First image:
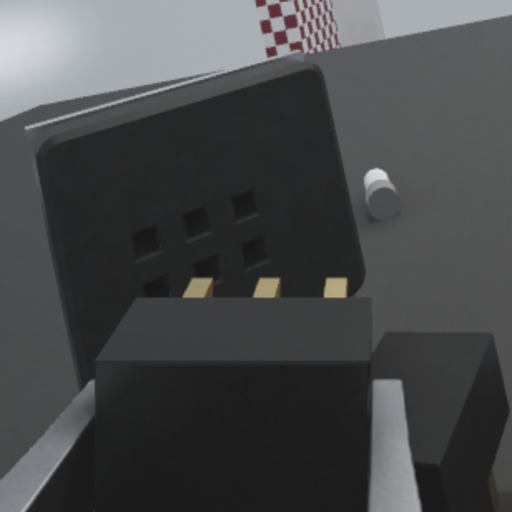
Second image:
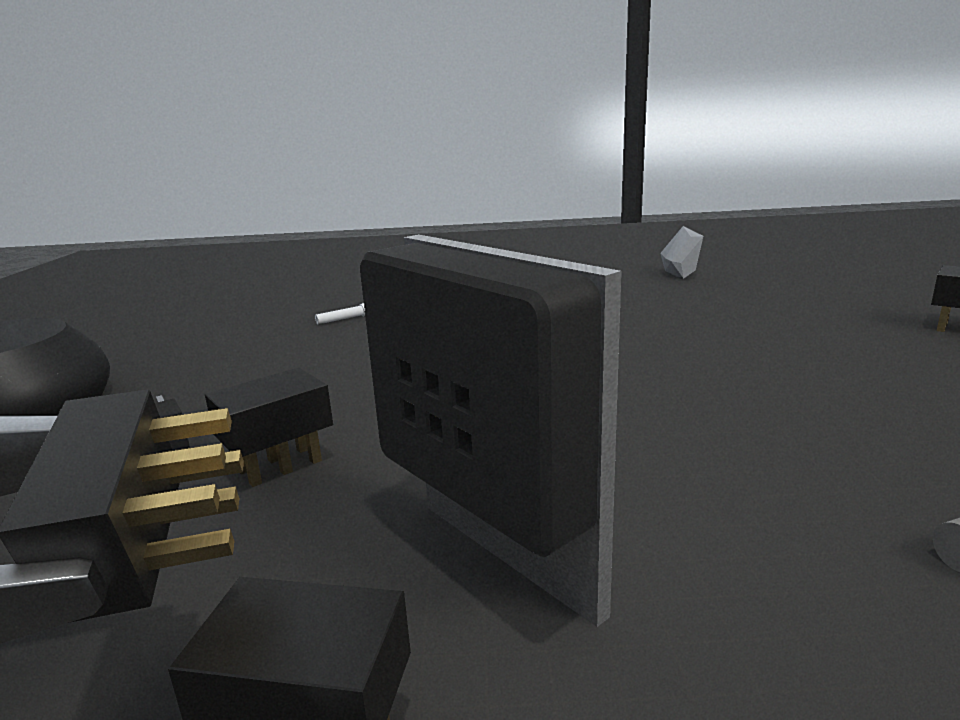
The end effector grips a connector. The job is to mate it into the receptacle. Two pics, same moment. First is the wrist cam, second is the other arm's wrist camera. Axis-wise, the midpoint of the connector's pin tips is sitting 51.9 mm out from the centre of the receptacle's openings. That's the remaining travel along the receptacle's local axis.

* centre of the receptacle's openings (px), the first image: (203, 247)
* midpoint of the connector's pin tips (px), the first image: (269, 321)
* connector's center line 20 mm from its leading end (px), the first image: (248, 394)
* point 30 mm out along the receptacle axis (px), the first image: (236, 288)
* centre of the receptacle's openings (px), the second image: (432, 405)
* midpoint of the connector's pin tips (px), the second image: (230, 477)
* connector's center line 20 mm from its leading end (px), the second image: (126, 494)
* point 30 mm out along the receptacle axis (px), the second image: (326, 446)
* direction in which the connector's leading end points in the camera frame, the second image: [0.97, -0.14, 0.18]
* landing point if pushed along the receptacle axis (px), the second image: (432, 402)
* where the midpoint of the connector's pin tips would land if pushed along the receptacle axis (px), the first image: (203, 242)
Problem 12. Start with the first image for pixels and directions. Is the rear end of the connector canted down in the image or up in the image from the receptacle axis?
down
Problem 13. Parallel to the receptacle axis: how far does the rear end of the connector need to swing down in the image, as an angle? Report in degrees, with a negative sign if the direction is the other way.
-8
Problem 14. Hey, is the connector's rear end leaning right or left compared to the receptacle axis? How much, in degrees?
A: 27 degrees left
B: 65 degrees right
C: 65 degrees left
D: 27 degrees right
A
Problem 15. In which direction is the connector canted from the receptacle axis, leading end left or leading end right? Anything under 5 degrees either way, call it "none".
right
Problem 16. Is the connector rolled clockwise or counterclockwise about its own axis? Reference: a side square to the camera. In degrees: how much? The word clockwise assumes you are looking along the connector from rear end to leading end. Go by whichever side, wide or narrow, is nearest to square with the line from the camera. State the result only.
16 degrees counterclockwise
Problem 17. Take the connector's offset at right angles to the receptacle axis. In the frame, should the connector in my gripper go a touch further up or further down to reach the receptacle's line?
down
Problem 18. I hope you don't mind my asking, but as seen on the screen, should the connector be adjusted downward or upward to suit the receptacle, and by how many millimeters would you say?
Downward, 1.2 mm
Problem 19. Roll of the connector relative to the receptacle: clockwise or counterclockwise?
clockwise
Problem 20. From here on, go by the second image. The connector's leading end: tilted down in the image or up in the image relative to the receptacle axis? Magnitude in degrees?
12 degrees down
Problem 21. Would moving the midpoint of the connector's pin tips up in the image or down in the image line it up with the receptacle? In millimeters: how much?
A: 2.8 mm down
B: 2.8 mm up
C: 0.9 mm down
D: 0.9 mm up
C
